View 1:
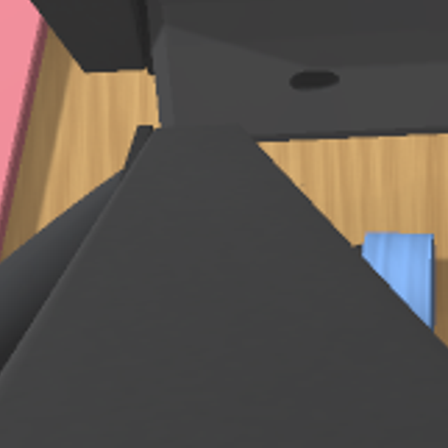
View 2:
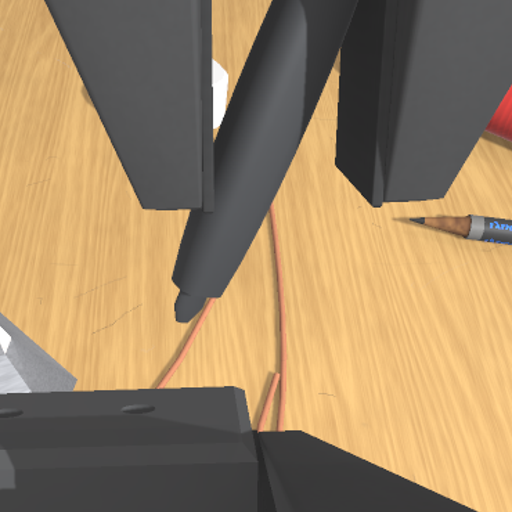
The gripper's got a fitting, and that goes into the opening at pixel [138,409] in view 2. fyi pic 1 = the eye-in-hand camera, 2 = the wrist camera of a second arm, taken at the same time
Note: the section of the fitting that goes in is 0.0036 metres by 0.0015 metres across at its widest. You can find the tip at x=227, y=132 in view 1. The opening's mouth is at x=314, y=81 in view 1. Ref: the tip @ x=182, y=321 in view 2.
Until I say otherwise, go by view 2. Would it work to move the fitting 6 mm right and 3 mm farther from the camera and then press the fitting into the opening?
Not yet. That move goes the wrong way. Tilt the fitting's rear end 22° left and 4° farther from the camera, pivoting on its tip. Twist it 26° clockwise, as seen from its rear end. Move the fitting 6 mm left and 3 mm farther from the camera. Then push it straight in.

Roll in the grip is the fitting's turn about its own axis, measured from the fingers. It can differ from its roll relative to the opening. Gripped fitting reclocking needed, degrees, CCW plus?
-25°

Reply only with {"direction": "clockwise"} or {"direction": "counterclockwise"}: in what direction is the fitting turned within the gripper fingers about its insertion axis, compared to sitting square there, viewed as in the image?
{"direction": "counterclockwise"}
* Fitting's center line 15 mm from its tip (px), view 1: x=116, y=234
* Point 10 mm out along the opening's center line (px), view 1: x=308, y=142
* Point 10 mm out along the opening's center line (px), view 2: x=133, y=334
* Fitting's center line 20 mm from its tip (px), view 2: x=251, y=154
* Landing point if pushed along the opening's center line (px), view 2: x=185, y=420
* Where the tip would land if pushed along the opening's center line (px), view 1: x=243, y=54

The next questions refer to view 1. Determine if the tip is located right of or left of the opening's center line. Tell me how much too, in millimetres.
6 mm left

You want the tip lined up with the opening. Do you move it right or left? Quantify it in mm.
6 mm right
